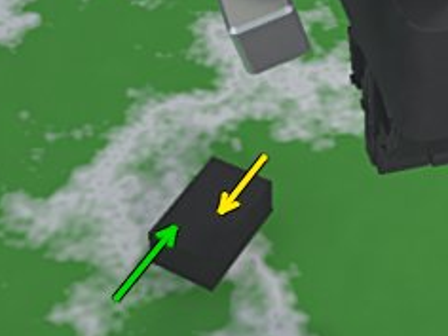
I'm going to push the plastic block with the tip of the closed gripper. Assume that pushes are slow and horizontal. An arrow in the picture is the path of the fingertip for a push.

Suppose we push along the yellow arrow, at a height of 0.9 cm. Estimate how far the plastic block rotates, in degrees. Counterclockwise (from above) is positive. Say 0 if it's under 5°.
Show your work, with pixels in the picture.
The push goes from (264, 157) to (221, 211).
In the picture, it goes mostly down.
The center of mass is at (212, 221).
The push's line passes through the center of mass.
Pushing down, through the center of mass, slides it with almost no turn.
Answer: 0
